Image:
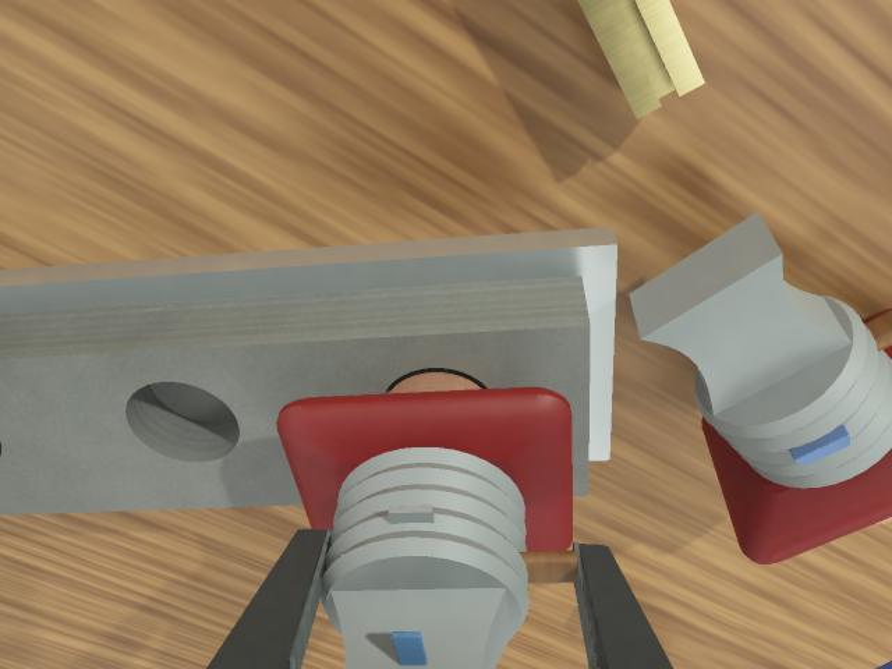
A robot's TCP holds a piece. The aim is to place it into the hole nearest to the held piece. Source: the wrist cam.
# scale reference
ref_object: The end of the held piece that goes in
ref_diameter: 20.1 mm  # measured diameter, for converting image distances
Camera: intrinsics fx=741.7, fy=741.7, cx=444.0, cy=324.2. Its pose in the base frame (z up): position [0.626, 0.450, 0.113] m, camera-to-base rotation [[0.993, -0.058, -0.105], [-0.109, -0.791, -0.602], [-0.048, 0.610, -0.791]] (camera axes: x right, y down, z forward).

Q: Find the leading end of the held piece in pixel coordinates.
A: (438, 413)
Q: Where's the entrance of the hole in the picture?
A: (438, 412)
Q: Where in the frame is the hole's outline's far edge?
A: (435, 452)
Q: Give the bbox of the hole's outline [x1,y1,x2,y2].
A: [380, 367, 497, 452]
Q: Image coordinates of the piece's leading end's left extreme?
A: (384, 409)
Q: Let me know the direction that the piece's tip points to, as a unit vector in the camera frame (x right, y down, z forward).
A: [0.05, -0.61, 0.79]
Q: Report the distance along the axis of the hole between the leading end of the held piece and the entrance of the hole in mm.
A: 0 mm
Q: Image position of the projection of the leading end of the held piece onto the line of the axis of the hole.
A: (438, 412)
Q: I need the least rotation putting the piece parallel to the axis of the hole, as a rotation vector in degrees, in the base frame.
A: [0, 0, 0]
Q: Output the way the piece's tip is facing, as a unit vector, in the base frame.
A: [0.00, 0.00, -1.00]
